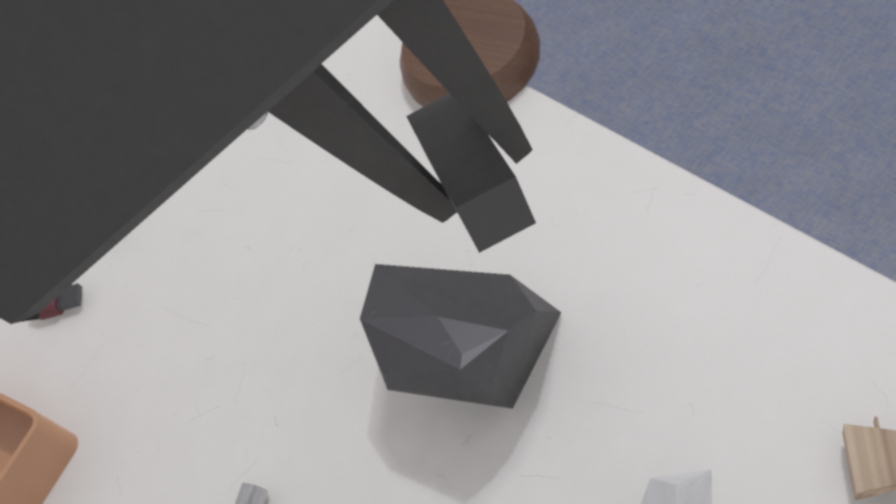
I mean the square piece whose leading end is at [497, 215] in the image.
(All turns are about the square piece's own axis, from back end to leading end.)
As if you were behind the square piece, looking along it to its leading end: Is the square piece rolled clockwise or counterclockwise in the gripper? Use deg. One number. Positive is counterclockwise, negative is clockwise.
15.2
